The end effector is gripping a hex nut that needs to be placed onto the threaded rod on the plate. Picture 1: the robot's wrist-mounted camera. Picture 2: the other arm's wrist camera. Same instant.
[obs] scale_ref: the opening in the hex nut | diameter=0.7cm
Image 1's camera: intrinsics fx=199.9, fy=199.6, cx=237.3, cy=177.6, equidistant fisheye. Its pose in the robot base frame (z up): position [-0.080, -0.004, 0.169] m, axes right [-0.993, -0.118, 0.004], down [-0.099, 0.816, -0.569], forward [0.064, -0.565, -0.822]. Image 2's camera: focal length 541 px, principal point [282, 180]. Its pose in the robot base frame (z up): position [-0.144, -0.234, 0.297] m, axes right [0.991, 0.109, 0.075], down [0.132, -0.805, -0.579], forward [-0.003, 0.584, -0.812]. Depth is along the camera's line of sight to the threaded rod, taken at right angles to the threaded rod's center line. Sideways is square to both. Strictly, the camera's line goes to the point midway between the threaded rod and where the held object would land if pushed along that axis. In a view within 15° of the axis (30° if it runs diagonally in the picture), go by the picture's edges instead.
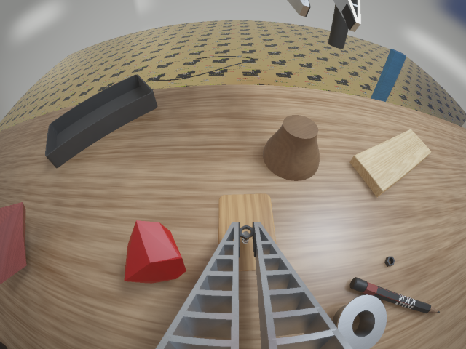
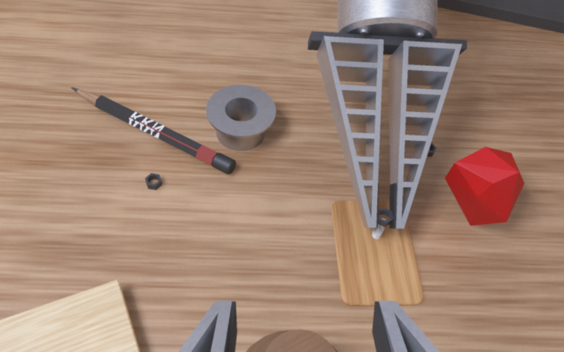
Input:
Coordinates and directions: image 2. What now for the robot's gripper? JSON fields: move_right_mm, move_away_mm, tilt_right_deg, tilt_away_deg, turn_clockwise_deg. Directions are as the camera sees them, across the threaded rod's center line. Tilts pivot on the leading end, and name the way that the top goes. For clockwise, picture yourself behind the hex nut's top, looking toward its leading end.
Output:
{"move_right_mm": 0.0, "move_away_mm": 0.0, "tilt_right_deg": 0, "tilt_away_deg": 0, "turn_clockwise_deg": 0}

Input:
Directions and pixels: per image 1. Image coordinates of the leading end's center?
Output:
[246, 233]

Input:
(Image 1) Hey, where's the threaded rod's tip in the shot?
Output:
[245, 234]

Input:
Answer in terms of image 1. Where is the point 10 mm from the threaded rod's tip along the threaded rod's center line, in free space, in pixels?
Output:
[246, 230]

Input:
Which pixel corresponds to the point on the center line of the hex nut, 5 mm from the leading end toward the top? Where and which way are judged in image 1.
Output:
[246, 231]

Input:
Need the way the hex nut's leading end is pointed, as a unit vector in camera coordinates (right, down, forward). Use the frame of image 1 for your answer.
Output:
[0.00, 0.57, 0.82]

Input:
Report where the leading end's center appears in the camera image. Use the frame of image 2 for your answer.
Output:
[383, 219]

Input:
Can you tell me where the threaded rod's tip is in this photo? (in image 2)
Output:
[382, 221]

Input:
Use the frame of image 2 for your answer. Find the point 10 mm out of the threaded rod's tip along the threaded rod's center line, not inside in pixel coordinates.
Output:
[385, 213]

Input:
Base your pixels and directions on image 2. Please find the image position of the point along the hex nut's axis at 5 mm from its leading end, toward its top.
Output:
[384, 215]

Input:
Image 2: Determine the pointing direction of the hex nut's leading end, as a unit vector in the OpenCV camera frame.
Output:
[-0.08, 0.58, 0.81]

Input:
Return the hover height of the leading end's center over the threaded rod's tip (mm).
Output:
2.6

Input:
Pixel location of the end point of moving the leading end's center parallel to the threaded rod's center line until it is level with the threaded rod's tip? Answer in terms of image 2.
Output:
[382, 221]

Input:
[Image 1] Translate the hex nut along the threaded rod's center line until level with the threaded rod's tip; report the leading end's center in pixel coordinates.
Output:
[246, 234]
